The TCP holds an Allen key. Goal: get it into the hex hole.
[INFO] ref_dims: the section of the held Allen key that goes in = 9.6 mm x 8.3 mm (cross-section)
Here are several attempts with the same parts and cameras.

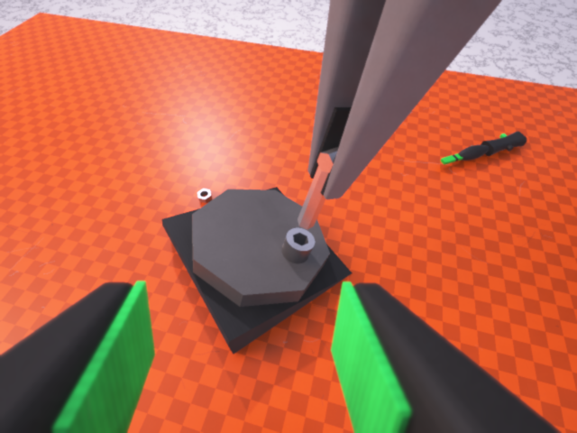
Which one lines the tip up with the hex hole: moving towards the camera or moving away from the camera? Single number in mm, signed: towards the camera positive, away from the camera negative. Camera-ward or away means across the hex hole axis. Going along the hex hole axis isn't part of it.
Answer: -1.2
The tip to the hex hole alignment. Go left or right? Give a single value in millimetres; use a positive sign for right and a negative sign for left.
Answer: +1.0
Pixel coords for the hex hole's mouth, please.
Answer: (300, 239)

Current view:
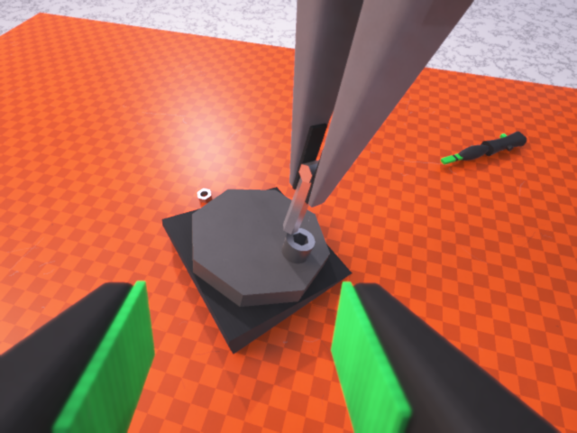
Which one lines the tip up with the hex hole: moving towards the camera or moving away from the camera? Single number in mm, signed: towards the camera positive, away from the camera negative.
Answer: +2.4
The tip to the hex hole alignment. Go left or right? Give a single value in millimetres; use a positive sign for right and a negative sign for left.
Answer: +8.0
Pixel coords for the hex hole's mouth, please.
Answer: (300, 239)

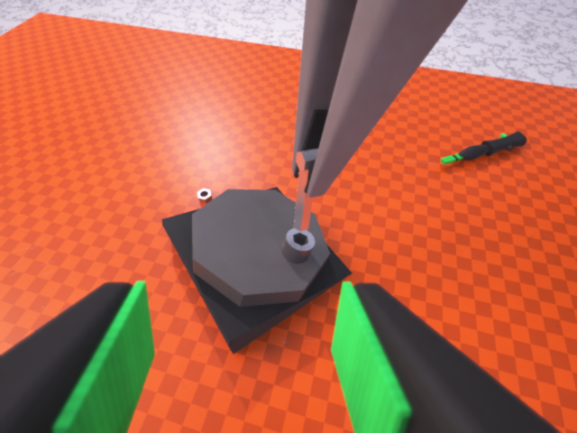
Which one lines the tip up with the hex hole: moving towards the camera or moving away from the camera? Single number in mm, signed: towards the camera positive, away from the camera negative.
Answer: +0.7
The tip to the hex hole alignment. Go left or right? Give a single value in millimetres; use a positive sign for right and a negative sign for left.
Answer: +2.6
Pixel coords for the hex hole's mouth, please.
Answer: (300, 239)
